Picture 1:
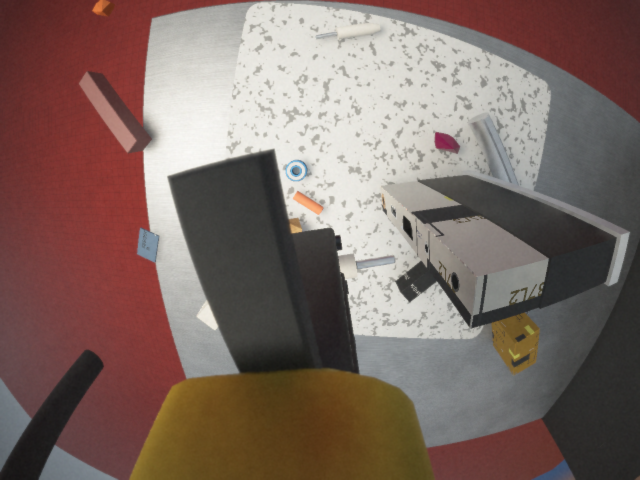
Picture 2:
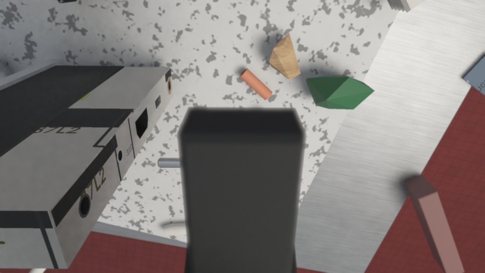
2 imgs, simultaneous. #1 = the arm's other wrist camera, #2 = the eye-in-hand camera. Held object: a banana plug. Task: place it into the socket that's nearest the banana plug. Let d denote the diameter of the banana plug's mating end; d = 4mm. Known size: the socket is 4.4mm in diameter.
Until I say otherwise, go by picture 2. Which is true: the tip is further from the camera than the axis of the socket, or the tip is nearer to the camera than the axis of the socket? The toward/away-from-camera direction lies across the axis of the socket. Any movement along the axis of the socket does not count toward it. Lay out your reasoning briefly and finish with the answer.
Picture 2: tip at (158,162), socket at (120,155)
Picture 1: tip at (394,258), socket at (426,248)
Let g be the gap along the axis, d the offset away from picture 2's camera, and s the offset downward in picture 2
s ≈ 2.7 mm
In picture 2 it looks 14.4 mm out along the axis: 0.93 g + 0.36 d = 14.4
In picture 1 it looks 2.2 mm across the axis (down is positive): -0.83 d - 0.55 s = 2.2
Solving: g = 17.2 mm, d = -4.4 mm
Final answer: nearer
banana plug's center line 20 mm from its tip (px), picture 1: (351,265)
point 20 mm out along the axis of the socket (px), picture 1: (386,255)
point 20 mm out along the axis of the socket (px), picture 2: (168,155)
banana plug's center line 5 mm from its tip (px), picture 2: (170,162)
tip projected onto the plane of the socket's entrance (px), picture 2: (115,162)
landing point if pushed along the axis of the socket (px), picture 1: (430,252)
